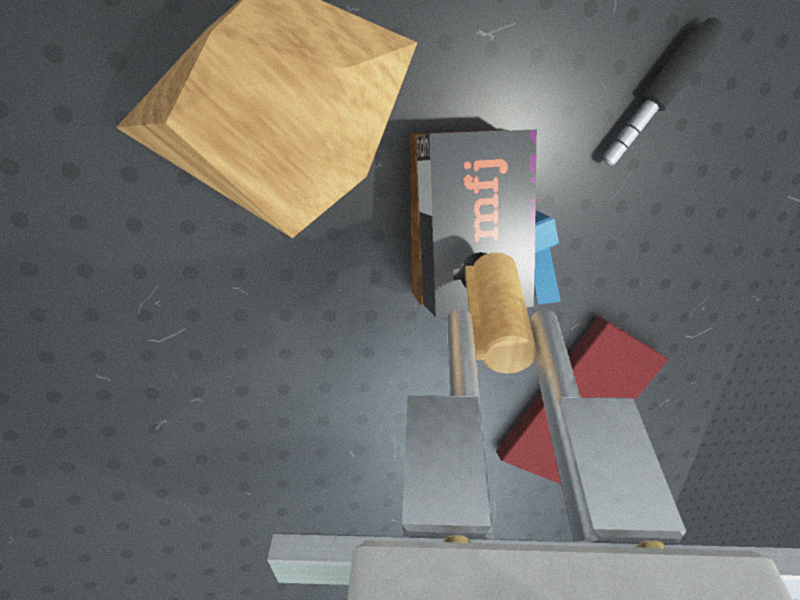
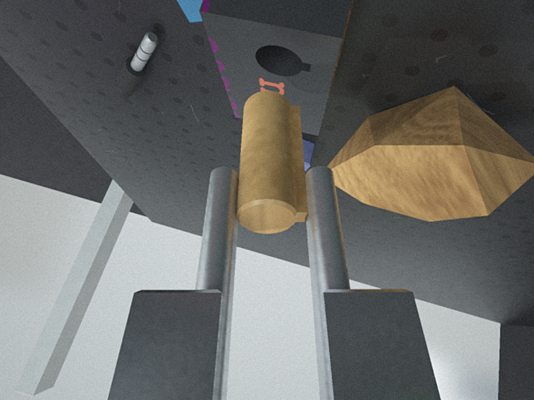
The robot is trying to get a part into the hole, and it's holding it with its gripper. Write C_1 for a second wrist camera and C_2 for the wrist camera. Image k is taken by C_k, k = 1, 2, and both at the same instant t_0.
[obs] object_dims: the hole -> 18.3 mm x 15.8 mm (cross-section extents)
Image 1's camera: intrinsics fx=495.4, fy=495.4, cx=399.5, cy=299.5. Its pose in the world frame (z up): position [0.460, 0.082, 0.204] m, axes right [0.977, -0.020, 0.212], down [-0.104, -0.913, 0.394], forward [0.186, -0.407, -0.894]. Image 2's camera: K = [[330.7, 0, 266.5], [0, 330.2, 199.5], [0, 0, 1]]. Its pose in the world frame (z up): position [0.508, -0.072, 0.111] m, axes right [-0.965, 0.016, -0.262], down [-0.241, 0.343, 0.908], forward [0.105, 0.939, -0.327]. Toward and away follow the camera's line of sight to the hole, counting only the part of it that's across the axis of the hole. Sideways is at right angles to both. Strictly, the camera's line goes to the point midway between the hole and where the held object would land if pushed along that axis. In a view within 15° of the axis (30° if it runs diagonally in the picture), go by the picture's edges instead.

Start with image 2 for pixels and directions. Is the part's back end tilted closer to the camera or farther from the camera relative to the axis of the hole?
Closer
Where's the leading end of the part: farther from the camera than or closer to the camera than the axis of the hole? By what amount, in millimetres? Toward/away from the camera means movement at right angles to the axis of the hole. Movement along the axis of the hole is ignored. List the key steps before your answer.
Image 2: tip at [267, 109], hole at [278, 61]
Image 1: tip at [494, 269], hole at [479, 272]
Let g be the gap along the axis, d the offset away from image 2's camera, and s the offset to the right in image 2
s ≈ 0.7 mm
In image 2 it looks 14.8 mm out along the axis: 0.84 g + 0.54 d = 14.8
In image 1 it looks -3.6 mm across the axis (down is positive): -0.93 d + 0.37 s = -3.6
Solving: g = 15.0 mm, d = 4.1 mm
Final answer: 4.1 mm farther
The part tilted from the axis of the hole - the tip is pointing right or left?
Left
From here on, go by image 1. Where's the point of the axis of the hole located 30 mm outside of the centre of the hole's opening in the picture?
[512, 290]
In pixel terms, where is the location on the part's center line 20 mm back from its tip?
[500, 305]
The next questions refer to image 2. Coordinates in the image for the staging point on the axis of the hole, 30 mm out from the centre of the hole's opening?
[254, 147]
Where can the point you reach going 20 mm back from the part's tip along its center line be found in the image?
[267, 153]
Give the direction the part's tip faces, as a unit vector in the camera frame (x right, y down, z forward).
[0.00, -0.81, 0.59]
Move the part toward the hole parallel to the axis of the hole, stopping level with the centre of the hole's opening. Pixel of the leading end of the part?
[279, 69]
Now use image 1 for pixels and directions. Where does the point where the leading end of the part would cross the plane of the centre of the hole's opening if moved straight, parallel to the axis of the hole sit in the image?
[479, 261]
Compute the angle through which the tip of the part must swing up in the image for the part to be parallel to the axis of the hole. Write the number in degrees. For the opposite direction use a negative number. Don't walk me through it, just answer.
-29
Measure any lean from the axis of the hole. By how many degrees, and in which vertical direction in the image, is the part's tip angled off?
29° up
